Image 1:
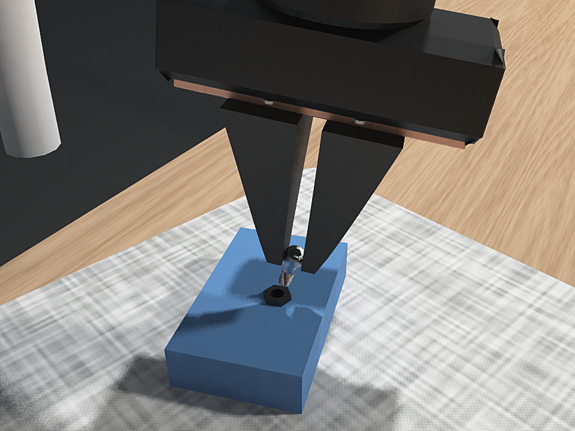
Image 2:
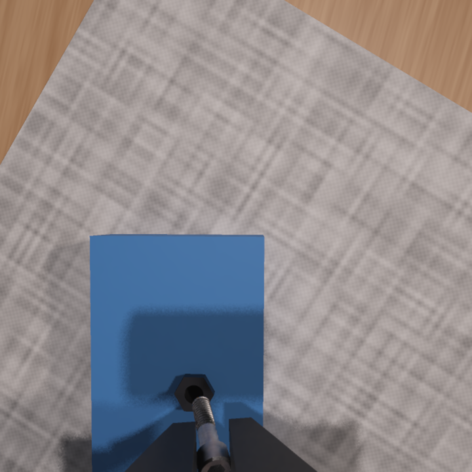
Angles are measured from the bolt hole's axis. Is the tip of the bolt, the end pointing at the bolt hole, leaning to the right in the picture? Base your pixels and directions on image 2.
No
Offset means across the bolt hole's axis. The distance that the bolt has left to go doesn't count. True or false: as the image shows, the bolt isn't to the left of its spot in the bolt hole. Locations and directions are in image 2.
True
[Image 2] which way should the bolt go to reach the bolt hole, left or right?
left
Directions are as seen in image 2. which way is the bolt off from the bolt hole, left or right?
right
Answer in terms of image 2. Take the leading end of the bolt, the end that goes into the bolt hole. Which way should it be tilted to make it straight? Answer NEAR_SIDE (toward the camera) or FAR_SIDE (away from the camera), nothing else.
FAR_SIDE
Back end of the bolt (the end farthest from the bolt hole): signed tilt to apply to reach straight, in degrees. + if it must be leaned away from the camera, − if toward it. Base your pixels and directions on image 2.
-10°
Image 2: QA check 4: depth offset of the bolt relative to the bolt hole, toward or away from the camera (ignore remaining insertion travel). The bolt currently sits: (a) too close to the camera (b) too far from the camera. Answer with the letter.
a
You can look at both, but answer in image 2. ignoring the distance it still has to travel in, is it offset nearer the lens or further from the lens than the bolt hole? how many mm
nearer the lens, 2 mm
